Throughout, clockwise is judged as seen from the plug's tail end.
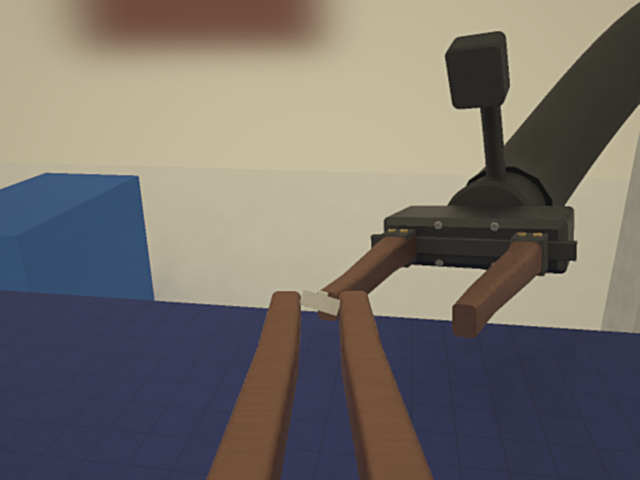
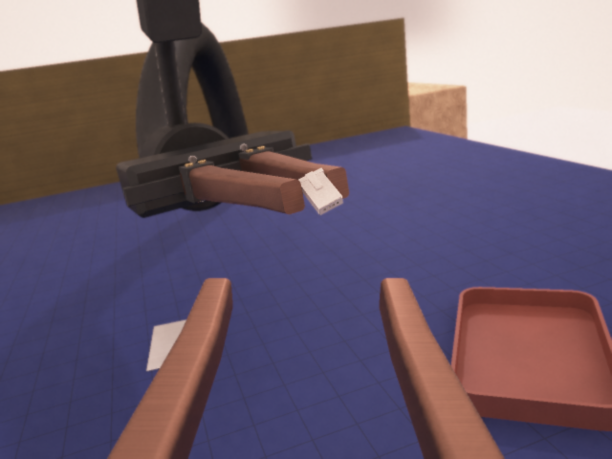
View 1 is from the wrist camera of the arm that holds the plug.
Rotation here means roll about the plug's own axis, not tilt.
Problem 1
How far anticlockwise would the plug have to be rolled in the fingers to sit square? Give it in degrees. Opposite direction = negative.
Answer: 17
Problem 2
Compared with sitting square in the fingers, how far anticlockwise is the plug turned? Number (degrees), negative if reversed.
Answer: -17
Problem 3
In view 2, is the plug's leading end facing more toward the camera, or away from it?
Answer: Toward
